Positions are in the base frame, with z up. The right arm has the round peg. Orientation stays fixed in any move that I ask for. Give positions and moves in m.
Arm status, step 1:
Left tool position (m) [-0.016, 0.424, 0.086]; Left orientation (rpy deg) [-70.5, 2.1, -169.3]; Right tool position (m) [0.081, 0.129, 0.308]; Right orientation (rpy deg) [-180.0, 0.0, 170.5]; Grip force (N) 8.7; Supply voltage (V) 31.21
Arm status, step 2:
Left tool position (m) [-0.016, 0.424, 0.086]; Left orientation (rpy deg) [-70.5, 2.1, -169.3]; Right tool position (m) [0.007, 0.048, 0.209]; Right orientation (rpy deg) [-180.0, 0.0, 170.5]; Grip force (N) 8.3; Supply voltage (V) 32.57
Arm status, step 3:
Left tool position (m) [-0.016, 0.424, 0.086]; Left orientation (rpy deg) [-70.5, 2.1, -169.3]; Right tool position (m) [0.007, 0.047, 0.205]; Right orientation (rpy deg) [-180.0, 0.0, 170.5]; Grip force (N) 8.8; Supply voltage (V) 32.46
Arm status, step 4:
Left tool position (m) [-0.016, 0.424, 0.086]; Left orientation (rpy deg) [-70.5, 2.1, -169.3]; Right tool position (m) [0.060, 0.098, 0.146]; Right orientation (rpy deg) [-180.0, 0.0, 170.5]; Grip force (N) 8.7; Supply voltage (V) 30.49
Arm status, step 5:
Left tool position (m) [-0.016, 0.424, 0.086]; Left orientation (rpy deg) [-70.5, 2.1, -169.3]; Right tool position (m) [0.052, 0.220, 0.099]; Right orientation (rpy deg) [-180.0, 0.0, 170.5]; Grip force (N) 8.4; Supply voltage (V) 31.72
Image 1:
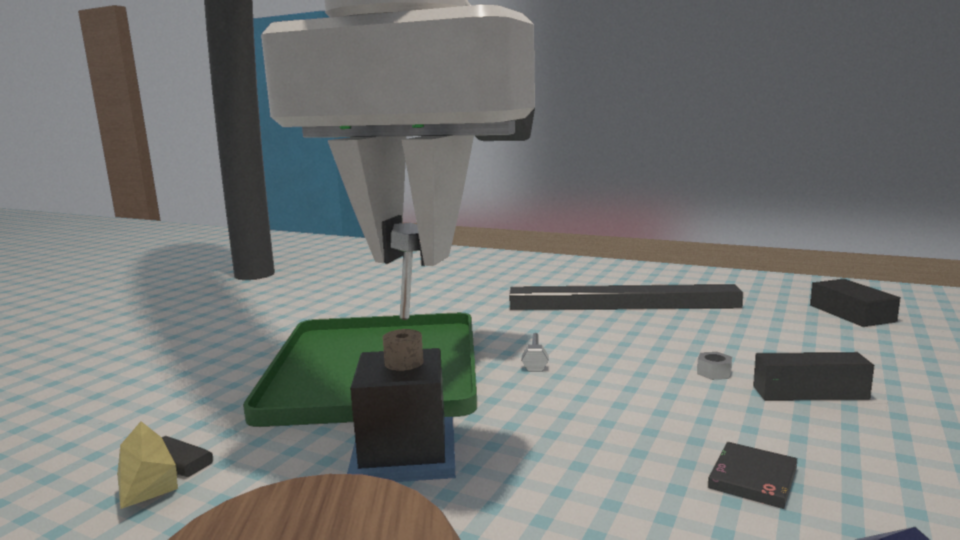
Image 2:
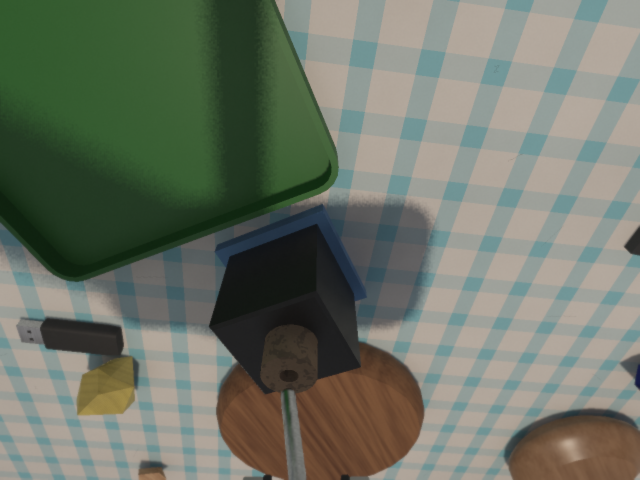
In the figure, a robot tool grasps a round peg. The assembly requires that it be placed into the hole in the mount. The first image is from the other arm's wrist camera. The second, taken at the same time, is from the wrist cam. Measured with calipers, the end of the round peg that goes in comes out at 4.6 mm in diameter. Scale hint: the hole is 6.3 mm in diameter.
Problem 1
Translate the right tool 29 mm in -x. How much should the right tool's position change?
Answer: [-0.029, 0.000, 0.000]
